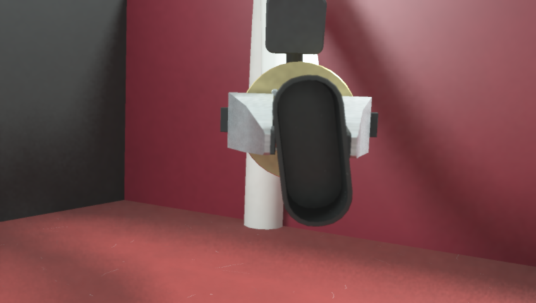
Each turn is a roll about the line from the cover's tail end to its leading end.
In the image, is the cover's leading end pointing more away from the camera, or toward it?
Toward
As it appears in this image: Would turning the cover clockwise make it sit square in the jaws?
Yes
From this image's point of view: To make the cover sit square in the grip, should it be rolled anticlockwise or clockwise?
Clockwise
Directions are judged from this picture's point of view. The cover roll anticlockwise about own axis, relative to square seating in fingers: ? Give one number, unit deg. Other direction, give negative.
9
